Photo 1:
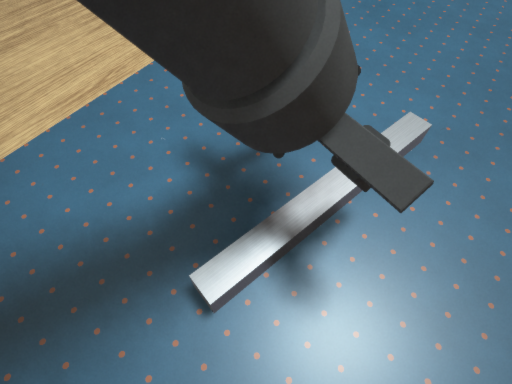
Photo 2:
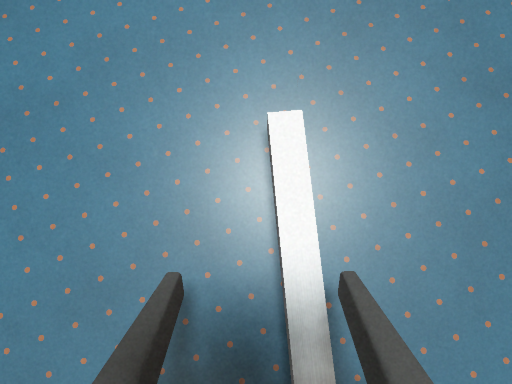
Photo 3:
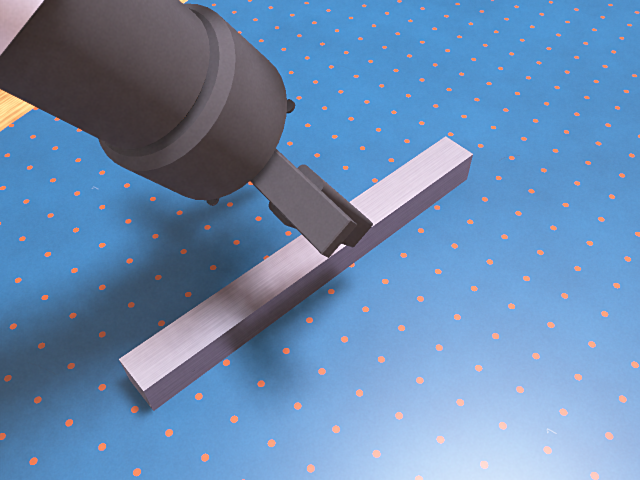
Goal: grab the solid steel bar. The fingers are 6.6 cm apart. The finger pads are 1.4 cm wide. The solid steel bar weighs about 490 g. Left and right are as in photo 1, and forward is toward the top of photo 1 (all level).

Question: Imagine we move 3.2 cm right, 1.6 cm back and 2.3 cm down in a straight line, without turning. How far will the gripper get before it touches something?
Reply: All the way
